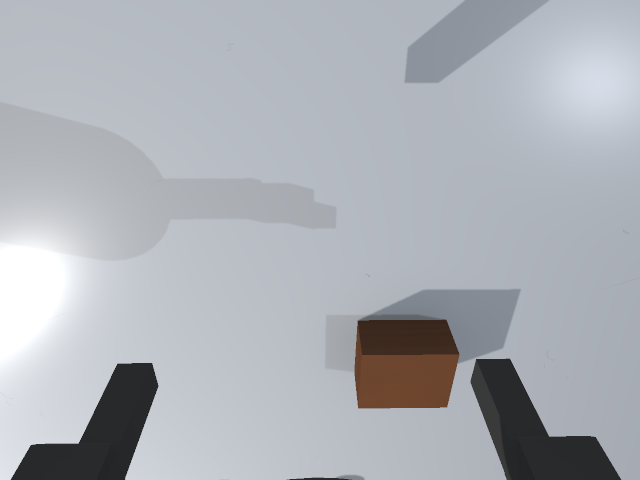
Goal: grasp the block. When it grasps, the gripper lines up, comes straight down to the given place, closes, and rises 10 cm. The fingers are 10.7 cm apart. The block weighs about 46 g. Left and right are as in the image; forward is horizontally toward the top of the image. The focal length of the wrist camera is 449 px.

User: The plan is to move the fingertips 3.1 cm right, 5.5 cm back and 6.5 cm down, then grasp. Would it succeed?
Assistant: Yes

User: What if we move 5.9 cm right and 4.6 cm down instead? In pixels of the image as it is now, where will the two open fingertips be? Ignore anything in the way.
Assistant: (327, 287) and (577, 285)

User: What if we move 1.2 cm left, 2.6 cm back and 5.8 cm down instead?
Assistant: (176, 317) and (400, 314)

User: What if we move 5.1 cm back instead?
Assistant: (180, 463) and (450, 459)

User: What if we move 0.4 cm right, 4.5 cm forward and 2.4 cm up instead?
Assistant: (104, 320) and (552, 315)

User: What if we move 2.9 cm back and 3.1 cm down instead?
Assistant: (190, 365) and (438, 362)
